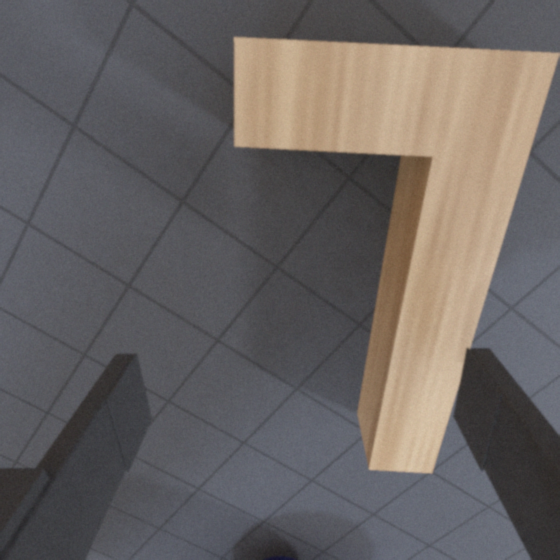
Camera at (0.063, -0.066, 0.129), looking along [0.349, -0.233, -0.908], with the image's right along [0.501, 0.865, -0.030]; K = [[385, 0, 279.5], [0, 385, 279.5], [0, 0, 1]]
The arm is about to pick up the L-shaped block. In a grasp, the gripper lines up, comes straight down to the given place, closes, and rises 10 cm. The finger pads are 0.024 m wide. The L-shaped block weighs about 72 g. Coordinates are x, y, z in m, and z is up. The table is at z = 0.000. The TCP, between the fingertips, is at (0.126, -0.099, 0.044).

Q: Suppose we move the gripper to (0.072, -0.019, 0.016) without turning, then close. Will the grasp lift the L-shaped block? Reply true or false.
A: false

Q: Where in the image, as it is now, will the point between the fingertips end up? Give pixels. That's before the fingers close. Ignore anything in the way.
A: (474, 32)

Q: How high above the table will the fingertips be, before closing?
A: 0.016 m
